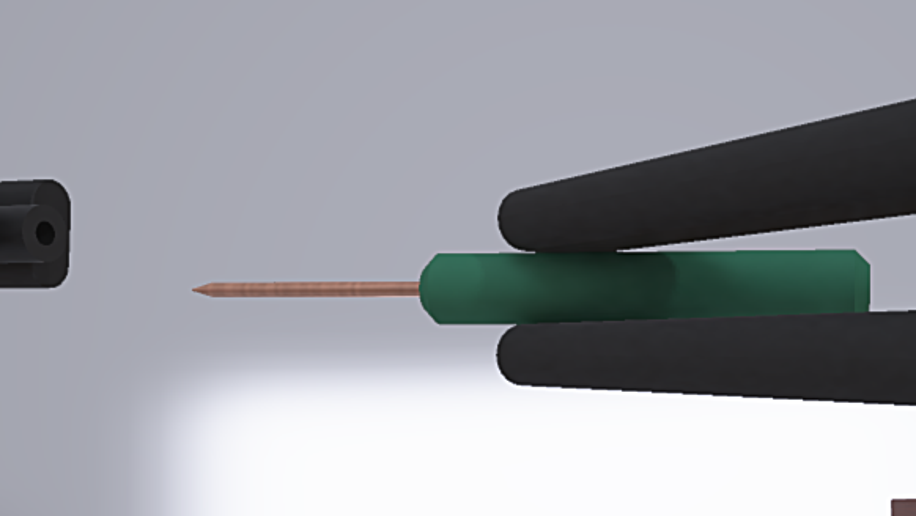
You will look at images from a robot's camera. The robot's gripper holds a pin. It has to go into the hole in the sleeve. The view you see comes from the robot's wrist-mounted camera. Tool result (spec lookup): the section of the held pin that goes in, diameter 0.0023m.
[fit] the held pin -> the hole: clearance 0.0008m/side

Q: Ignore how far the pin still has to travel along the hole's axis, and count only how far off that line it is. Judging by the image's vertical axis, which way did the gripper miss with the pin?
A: Down

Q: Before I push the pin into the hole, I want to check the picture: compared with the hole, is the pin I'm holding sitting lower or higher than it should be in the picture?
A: lower

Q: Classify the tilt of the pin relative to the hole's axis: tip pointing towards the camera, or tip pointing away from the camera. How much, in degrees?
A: Towards, 6°

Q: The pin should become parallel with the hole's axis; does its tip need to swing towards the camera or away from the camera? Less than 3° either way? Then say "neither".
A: Away

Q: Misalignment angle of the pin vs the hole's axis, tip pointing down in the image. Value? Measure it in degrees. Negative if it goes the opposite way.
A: -1
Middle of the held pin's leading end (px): [192, 289]
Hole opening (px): [45, 233]
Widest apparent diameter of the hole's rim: 25 px
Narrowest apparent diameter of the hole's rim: 19 px
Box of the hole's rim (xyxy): [35, 221, 54, 245]
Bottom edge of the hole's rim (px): [46, 245]
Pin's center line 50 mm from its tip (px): [510, 288]
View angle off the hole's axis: 46°
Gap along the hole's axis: 27.5 mm
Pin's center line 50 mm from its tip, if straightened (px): [497, 286]
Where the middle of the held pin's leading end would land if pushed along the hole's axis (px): [46, 291]
